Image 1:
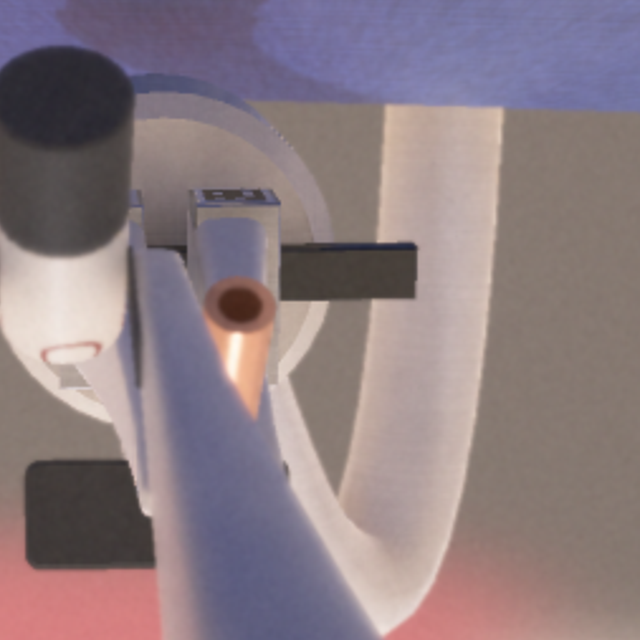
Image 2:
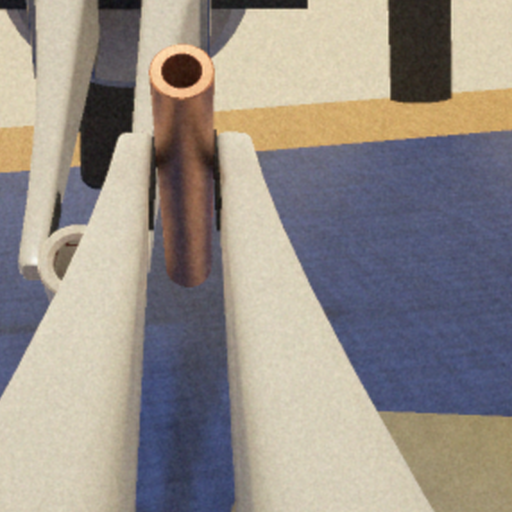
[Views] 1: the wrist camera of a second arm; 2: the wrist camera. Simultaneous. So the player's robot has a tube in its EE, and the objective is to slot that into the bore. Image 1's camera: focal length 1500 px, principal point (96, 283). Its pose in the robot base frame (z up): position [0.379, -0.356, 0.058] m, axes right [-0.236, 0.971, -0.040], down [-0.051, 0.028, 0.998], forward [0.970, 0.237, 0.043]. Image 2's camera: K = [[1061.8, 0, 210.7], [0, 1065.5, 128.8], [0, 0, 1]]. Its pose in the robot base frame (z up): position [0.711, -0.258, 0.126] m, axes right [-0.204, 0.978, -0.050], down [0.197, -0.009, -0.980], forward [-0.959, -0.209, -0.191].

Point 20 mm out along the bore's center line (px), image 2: (63, 213)
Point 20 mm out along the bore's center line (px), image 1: (63, 411)
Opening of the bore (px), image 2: (76, 260)
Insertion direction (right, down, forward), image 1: [0.01, -0.60, -0.80]

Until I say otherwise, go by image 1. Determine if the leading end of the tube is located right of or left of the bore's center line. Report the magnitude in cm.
2.0 cm right

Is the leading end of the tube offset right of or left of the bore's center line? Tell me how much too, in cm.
2.0 cm right
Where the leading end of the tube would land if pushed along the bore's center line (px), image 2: (188, 265)
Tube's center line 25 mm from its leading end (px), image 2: (186, 205)
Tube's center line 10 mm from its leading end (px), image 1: (232, 355)
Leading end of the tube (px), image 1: (240, 305)

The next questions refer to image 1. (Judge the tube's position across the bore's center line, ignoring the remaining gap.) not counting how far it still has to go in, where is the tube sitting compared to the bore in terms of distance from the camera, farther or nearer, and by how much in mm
farther, 3 mm

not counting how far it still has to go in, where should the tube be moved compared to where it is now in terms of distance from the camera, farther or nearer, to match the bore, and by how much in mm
nearer, 3 mm
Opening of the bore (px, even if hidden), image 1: (62, 314)
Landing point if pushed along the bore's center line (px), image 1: (240, 304)
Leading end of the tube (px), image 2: (188, 265)

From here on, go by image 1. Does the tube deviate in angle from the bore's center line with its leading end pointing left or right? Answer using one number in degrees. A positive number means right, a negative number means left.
0
